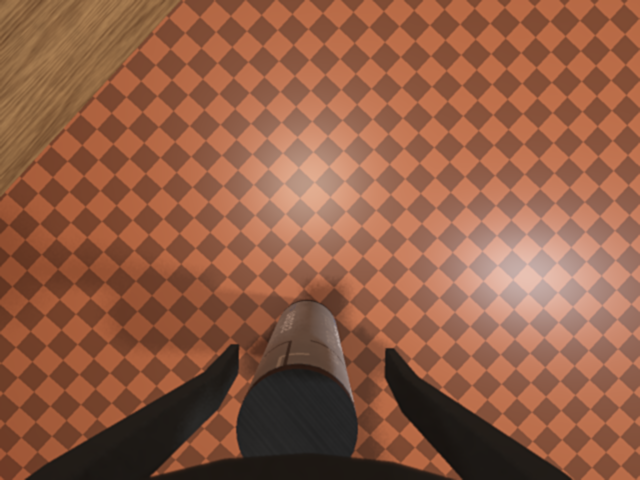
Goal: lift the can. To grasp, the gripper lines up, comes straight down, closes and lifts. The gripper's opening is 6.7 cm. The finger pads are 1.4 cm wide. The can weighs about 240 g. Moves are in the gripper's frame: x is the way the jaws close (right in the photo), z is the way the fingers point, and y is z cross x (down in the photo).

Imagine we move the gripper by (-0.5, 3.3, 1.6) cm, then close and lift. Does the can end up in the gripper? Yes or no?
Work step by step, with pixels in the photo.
Open fingertips: (235, 411) and (365, 413)
Their height above the table: 11.1 cm
Way in: clear.
The fingers overlap it by 2.3 cm from their tips.
Width at the pads: 5.2 cm
Once gripped, the pads press on it about 5° from head-on.
Weight: about 240 g
Center of mass: (303, 361), 0.7 cm horizontally from the middle of where it's gripped
The pads can hold that.
Answer: Yes

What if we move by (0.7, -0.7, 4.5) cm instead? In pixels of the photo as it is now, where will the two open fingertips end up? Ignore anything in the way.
(270, 316) and (378, 319)

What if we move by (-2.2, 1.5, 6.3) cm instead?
(231, 340) and (330, 342)

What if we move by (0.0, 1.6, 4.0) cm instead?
(256, 357) and (368, 360)
